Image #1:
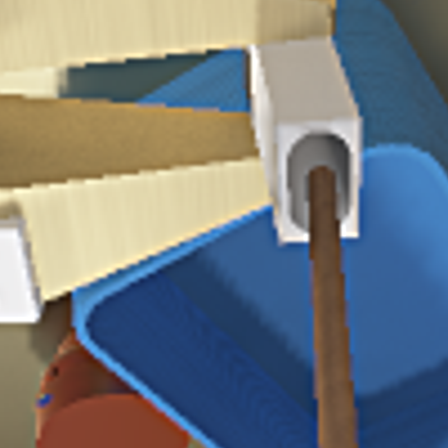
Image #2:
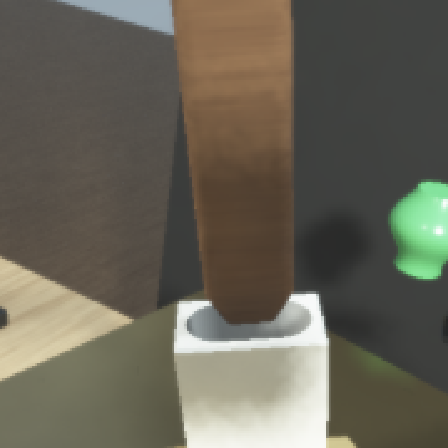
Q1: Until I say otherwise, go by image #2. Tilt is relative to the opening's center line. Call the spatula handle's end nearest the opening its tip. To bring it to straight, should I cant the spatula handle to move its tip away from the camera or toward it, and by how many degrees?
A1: Tip toward the camera, 7°
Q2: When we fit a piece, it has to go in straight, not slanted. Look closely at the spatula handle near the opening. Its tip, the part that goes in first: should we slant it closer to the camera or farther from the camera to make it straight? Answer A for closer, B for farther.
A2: A
